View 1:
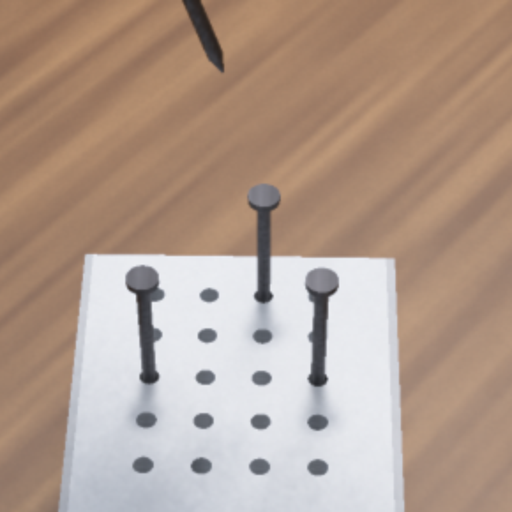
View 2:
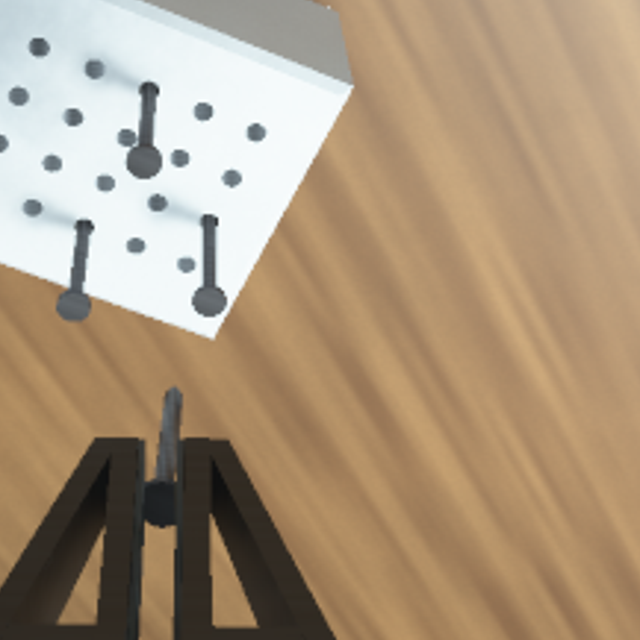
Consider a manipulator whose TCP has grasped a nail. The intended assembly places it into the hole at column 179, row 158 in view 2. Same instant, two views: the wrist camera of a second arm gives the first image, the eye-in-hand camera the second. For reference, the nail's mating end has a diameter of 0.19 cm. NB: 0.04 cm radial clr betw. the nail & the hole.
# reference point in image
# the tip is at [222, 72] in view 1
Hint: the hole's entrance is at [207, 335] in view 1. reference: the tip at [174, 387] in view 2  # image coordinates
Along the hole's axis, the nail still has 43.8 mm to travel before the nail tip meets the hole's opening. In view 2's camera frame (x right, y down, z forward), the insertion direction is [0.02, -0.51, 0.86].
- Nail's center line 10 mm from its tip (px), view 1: [196, 12]
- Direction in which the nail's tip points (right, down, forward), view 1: [0.28, 0.45, 0.85]

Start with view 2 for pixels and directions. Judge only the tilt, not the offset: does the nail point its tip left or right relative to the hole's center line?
Right
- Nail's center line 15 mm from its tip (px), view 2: [168, 443]
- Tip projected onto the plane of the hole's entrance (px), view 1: [227, 329]

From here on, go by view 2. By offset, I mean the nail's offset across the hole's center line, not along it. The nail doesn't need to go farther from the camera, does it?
No, it doesn't.

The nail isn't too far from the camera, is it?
Yes, it is.
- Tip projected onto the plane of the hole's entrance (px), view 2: [180, 177]
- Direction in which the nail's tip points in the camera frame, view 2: [0.04, -0.22, 0.97]
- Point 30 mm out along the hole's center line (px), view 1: [202, 169]

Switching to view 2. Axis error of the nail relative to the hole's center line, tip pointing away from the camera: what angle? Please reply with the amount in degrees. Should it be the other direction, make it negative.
17.9

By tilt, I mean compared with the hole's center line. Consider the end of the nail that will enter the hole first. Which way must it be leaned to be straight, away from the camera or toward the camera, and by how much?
Toward the camera, 17.9°
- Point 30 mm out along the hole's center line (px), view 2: [176, 289]
